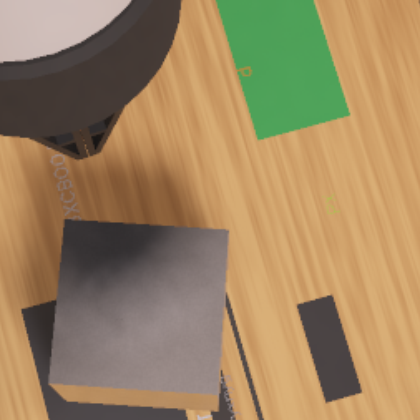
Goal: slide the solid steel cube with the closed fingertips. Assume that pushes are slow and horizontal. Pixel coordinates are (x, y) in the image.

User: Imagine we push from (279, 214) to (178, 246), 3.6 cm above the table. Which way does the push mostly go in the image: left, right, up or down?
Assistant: left

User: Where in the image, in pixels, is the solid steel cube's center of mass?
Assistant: (144, 319)

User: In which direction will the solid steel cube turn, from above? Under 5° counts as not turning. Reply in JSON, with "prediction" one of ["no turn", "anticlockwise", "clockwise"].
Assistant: {"prediction": "anticlockwise"}
